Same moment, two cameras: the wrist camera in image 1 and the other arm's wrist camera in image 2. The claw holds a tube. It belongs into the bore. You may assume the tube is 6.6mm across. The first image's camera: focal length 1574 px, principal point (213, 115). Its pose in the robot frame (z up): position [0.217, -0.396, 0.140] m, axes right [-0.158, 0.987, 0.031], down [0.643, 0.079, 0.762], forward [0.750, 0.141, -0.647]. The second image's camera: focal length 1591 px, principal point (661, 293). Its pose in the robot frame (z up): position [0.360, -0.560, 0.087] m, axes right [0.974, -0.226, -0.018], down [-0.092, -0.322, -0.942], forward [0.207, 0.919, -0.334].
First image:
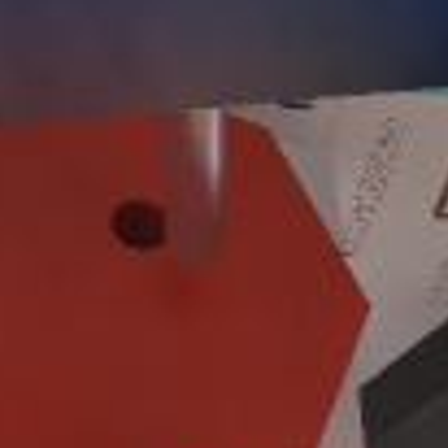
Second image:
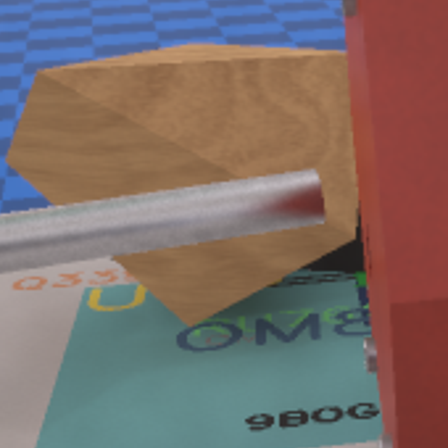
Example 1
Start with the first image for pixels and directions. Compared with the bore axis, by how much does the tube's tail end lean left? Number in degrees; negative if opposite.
9
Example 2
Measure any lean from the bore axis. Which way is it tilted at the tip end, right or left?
right
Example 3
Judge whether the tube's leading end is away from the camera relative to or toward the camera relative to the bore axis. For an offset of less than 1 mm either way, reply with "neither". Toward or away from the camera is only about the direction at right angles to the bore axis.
Toward
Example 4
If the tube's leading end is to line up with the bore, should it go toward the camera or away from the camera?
Away
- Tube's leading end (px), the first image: (194, 241)
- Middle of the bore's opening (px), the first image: (141, 224)
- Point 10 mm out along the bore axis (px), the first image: (152, 172)
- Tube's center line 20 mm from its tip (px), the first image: (192, 123)
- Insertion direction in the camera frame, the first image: [-0.16, 0.64, 0.75]
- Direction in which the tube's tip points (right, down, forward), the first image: [0.00, 0.67, 0.74]
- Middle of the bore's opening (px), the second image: (368, 251)
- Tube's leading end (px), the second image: (318, 196)
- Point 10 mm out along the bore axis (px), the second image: (282, 258)
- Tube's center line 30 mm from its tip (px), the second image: (53, 236)
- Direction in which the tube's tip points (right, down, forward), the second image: [0.93, -0.17, 0.34]
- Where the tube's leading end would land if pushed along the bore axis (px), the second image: (362, 192)
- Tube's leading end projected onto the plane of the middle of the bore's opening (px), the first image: (188, 267)
